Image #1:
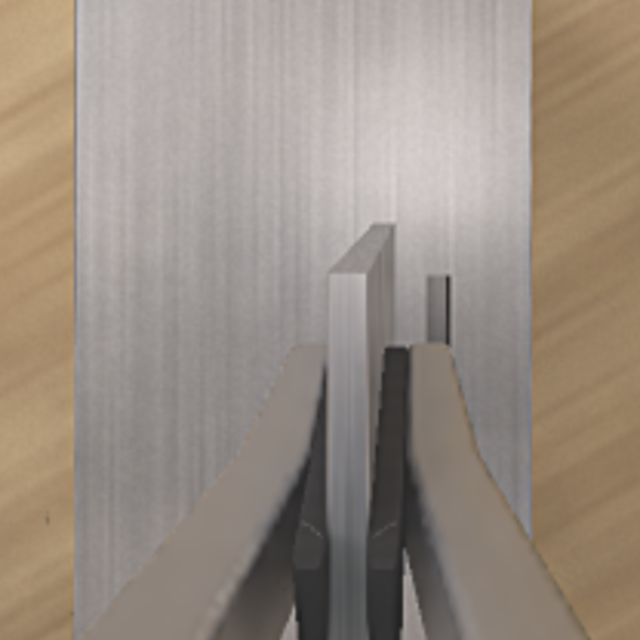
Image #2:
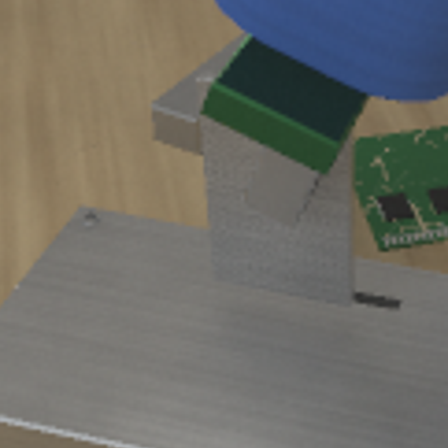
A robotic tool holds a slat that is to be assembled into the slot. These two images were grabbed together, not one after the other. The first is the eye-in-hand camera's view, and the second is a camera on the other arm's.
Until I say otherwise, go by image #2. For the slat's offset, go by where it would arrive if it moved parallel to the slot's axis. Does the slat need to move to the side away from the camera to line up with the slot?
Yes
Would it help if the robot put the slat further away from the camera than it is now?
Yes
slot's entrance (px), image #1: [438, 382]
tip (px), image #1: [384, 333]
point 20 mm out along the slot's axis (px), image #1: [441, 430]
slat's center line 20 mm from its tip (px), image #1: [374, 371]
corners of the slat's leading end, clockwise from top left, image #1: [373, 222], [394, 222], [394, 443], [373, 443]
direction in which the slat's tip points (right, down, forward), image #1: [0.00, 0.00, 1.00]
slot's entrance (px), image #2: [331, 292]
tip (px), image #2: [283, 290]
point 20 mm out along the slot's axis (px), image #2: [330, 218]
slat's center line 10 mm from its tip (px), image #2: [281, 252]
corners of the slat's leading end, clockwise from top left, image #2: [218, 272], [354, 299], [350, 307], [213, 281]
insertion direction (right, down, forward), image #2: [-0.04, 0.82, 0.57]
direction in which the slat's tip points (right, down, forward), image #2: [-0.04, 0.82, 0.57]
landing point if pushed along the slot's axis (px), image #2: [284, 307]
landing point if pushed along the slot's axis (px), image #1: [385, 325]
